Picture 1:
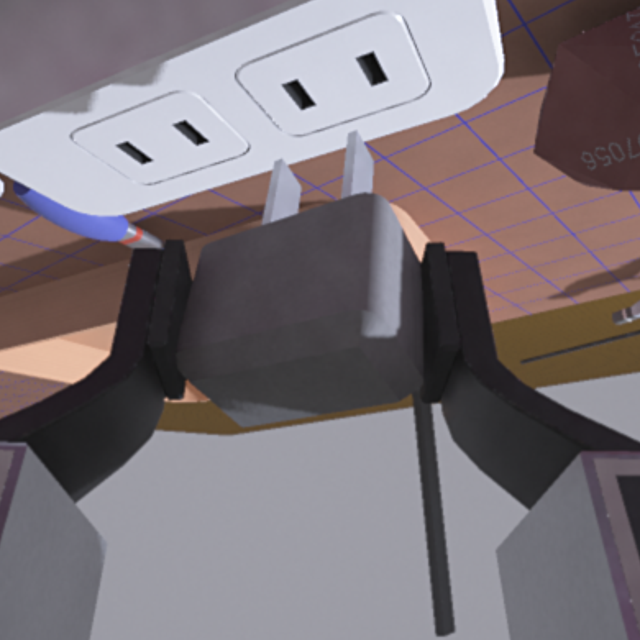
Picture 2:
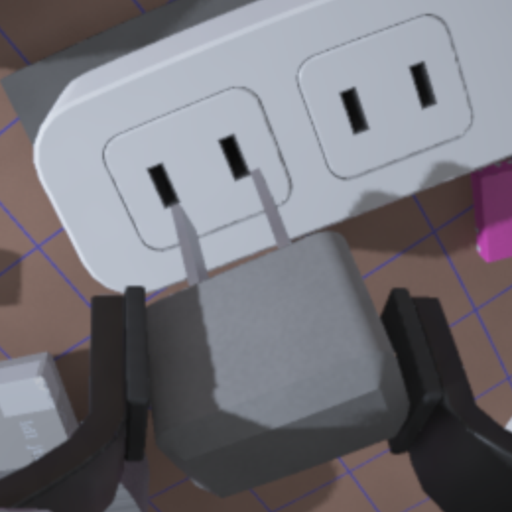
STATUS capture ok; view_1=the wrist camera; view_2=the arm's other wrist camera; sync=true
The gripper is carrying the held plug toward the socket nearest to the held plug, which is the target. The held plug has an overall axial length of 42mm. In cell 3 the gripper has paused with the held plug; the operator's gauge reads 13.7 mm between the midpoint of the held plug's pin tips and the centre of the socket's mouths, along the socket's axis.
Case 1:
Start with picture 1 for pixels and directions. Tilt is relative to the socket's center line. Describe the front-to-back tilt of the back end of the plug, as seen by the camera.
Leaning toward the camera
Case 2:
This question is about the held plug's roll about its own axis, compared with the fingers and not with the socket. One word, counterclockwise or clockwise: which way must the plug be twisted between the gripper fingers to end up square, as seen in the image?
clockwise
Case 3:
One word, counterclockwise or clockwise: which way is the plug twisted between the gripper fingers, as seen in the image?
counterclockwise
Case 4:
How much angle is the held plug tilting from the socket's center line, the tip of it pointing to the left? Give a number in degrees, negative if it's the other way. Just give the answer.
-7.1
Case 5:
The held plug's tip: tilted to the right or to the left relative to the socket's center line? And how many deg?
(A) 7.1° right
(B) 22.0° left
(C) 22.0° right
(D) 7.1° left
A
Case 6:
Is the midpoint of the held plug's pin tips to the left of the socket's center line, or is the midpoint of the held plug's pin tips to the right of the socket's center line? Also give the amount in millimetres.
left, 2.7 mm
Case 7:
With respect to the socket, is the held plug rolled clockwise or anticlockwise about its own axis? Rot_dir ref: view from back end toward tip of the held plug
anticlockwise
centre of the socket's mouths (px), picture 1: (334, 82)
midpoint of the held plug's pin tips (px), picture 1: (323, 159)
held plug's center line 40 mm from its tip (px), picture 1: (295, 376)
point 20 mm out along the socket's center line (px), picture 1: (343, 195)
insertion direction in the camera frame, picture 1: [-0.05, -0.97, 0.24]
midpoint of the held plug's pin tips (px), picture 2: (221, 199)
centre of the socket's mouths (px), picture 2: (198, 171)
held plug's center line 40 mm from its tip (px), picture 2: (290, 432)
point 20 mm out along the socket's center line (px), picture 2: (206, 214)
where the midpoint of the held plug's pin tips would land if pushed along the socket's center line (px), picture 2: (215, 172)
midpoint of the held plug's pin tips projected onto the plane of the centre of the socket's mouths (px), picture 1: (318, 83)
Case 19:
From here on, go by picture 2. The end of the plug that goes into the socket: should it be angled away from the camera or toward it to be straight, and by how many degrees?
Away from the camera, 21.9°
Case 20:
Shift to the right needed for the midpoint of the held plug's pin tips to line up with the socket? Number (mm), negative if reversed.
-2.6
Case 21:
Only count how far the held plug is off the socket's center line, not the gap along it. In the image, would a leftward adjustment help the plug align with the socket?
Yes
